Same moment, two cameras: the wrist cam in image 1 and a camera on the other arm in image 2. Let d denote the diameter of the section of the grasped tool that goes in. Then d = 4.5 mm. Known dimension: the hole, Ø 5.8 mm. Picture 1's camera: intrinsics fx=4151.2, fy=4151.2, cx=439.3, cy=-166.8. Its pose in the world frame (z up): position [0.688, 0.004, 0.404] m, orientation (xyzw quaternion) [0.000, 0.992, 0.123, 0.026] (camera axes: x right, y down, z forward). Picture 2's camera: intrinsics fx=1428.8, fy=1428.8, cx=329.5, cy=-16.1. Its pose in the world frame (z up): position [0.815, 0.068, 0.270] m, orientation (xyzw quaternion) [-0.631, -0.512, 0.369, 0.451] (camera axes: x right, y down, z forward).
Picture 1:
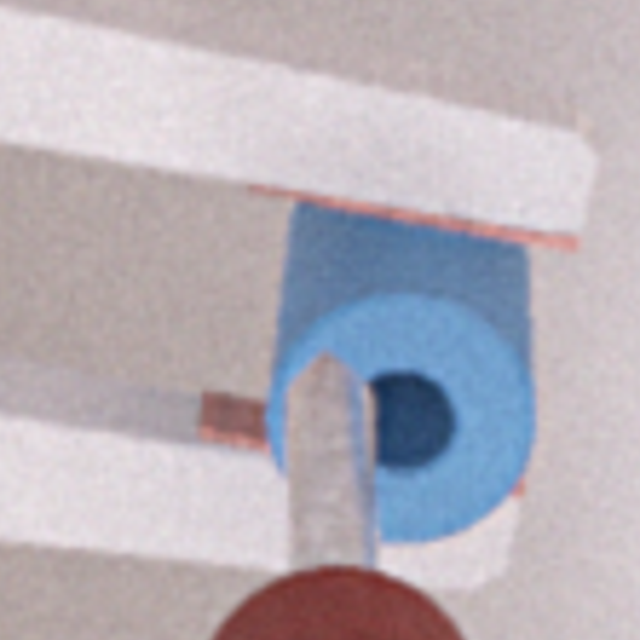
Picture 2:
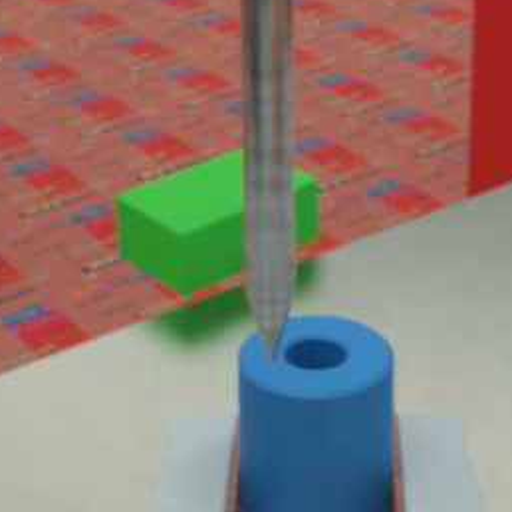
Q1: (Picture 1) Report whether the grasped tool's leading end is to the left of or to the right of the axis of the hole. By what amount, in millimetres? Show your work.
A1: Tip at (326, 353), hole at (401, 423)
Gap along the axis ≈ 2.0 mm
Pushed straight in, it lands at (328, 340)
Its miss has a component of 77.9 px left
Scale that way ≈ 18.62 px/mm
Offset = 77.9 / 18.62 = 4.2 mm
Answer: 4.2 mm left
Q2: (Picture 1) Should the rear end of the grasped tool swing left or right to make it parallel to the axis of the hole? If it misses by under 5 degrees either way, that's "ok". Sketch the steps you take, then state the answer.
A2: Tip at (326, 353)
30 mm back along its center line: (334, 602)
If it were straight, that would be at (307, 599)
The difference has a component of 27.4 px right
At about 21.68 px/mm, that's 27.4 / 21.68 = 1.3 mm
Its rear end leans asin(1.3 / 30) = 2° that way, so its tip points left
Answer: ok
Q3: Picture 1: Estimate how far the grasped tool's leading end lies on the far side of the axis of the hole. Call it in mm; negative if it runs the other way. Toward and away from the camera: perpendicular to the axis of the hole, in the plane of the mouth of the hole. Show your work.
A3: Picture 1: tip at (326, 353), hole at (401, 423)
Picture 2: tip at (271, 360), hole at (315, 351)
Let g be the gap along the axis, d the offset away from picture 1's camera, and s the offset to the right in picture 1
s ≈ -4.2 mm
In picture 1 it looks -3.5 mm out along the axis: 0.39 g + 0.92 d + 0.02 s = -3.5
In picture 2 it looks -0.7 mm out along the axis: 0.86 g + 0.07 d + 0.5 s = -0.7
Solving: g = 2.0 mm, d = -4.6 mm
Answer: -4.6
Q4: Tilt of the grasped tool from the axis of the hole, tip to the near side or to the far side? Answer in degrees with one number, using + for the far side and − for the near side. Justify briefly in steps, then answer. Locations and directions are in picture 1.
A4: If it were straight, the grasped tool would be seen about 22° from end-on
It's seen about 22° from end-on
Its rear end leans 22 - 22 = 0°
Answer: 0
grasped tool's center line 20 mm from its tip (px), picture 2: (268, 149)
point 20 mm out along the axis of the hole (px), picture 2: (315, 152)
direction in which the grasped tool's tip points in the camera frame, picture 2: [0.00, 0.97, 0.23]
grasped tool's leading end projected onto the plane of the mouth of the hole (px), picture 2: (271, 379)
